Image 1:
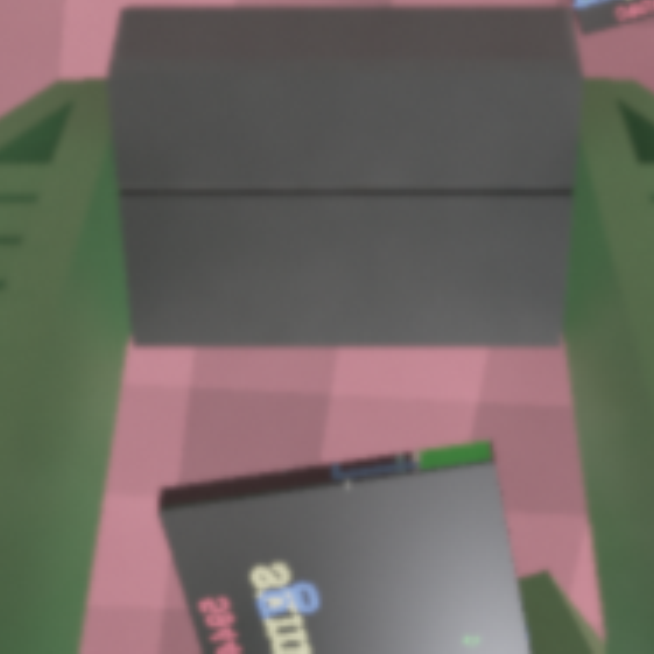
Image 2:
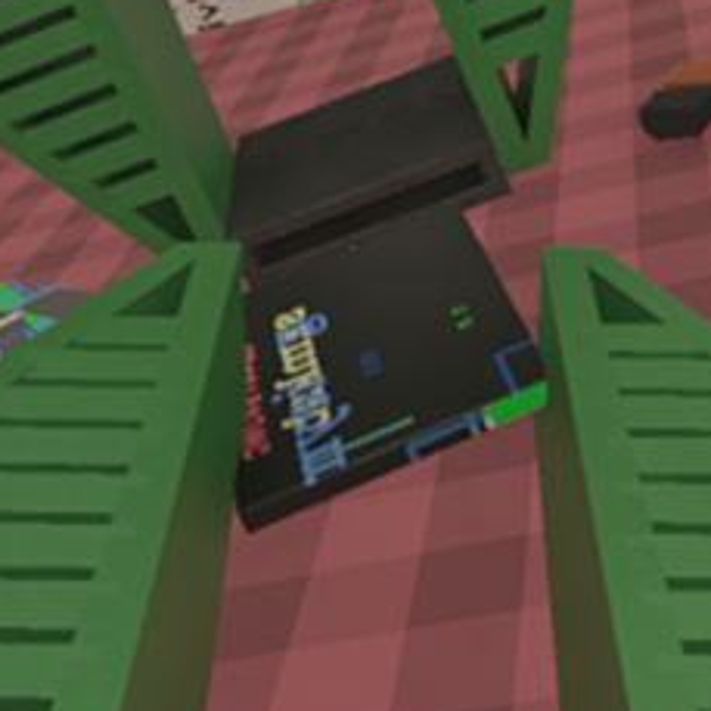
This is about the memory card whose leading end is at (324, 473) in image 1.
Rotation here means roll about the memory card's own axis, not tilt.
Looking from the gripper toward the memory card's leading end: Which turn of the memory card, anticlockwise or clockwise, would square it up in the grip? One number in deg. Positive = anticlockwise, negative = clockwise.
-21
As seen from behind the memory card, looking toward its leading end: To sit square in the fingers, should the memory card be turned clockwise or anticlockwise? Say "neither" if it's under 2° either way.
Clockwise
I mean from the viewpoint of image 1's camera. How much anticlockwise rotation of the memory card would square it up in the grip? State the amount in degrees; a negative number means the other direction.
21
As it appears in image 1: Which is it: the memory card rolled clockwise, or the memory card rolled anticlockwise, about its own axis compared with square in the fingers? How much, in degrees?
21° clockwise
